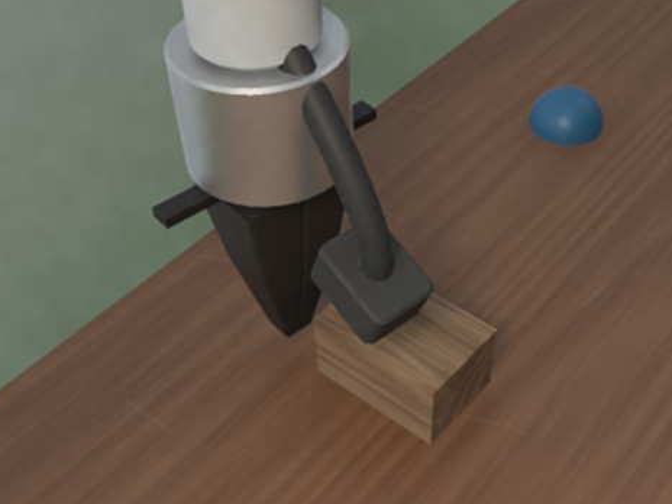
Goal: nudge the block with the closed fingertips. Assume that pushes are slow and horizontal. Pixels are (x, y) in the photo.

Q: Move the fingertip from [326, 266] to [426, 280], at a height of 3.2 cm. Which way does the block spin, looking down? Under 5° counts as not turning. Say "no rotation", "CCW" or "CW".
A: CW
